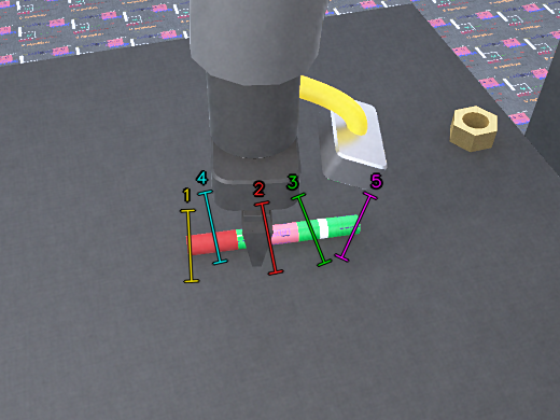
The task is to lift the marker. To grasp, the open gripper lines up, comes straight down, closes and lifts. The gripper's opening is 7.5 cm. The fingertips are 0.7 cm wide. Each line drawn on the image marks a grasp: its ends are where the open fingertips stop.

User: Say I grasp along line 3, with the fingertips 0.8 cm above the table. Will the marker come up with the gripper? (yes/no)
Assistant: yes
